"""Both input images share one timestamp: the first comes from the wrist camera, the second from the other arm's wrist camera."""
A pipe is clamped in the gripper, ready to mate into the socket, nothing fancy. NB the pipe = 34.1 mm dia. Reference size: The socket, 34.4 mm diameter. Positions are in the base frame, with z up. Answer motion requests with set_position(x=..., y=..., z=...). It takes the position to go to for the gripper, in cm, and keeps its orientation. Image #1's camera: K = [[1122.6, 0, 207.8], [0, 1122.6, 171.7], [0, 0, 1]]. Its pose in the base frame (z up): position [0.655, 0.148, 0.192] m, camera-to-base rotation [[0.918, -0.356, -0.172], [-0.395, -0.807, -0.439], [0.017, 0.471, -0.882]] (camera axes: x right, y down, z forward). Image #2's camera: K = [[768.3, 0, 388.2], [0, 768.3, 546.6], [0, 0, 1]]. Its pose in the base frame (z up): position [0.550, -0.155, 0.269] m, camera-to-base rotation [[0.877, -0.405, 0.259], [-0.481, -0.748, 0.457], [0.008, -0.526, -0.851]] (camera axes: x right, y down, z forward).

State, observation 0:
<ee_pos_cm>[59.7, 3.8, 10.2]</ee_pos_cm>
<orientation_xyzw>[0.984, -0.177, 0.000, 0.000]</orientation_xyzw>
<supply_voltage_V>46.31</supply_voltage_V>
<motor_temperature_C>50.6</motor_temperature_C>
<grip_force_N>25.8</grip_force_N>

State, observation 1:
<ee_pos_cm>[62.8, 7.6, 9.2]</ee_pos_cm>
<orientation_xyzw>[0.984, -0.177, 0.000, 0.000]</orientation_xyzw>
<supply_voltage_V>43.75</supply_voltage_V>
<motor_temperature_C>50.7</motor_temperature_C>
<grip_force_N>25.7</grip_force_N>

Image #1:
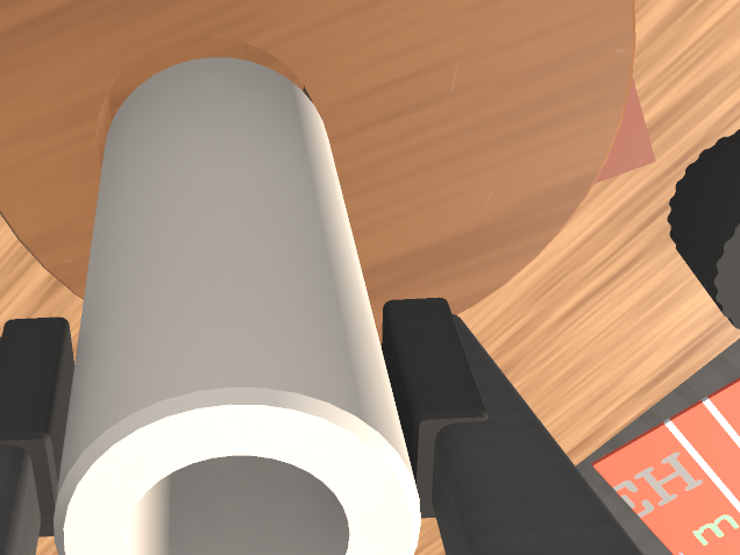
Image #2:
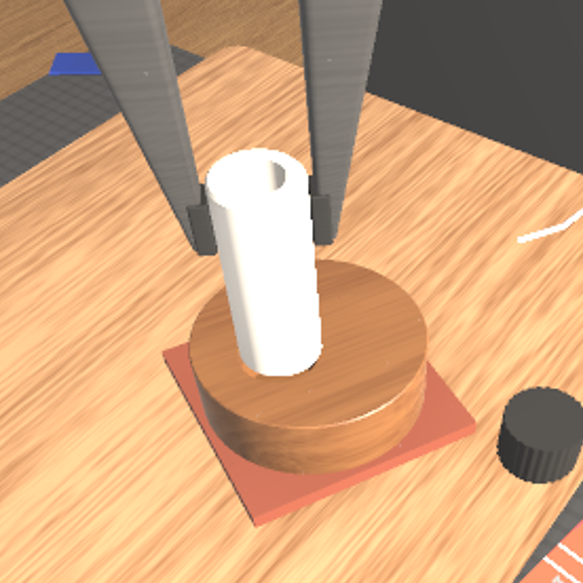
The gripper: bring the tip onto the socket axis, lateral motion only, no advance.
set_position(x=62.7, y=7.8, z=9.2)
